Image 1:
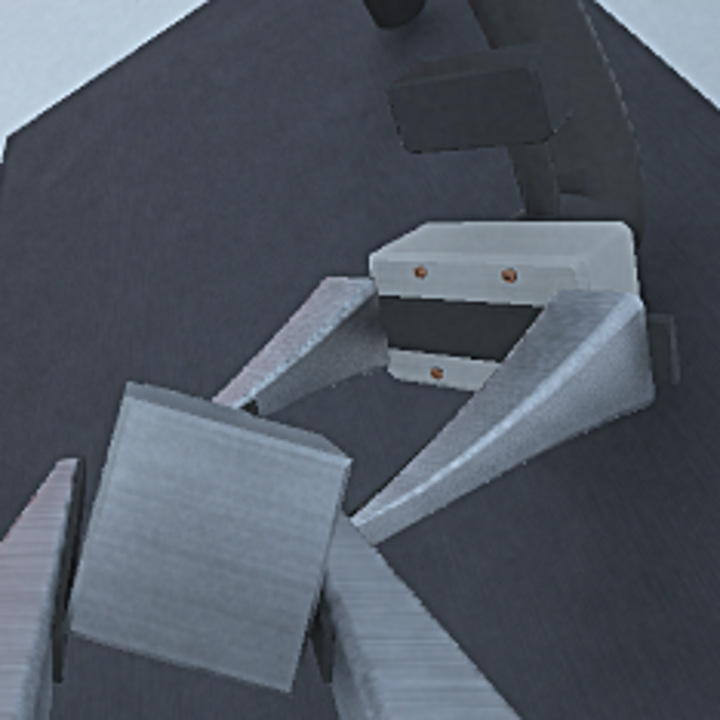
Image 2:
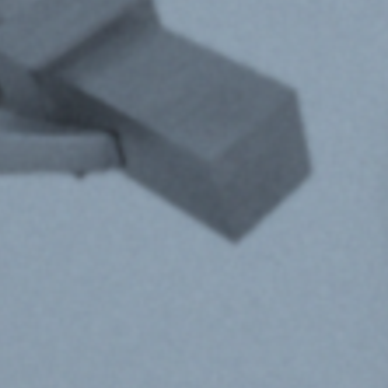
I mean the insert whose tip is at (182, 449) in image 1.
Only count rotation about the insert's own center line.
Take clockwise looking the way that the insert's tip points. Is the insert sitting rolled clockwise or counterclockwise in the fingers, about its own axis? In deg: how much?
15° clockwise
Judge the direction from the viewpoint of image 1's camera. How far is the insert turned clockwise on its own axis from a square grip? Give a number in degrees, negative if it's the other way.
15
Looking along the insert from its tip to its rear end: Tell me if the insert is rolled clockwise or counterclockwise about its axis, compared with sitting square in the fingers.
counterclockwise
